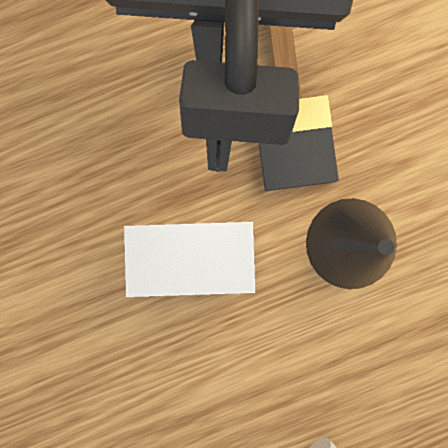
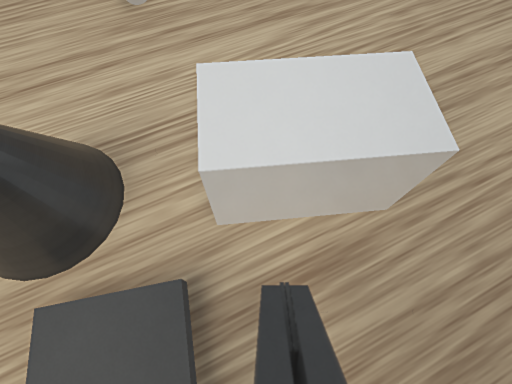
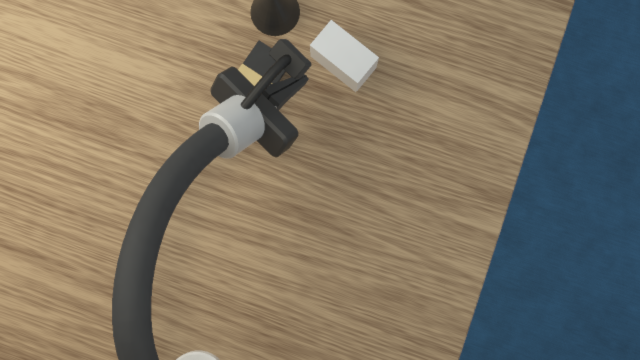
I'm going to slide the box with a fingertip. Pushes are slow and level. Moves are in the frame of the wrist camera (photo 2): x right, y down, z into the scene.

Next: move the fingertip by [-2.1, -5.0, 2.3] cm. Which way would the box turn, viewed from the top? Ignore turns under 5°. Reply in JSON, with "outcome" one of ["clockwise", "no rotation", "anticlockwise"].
{"outcome": "clockwise"}
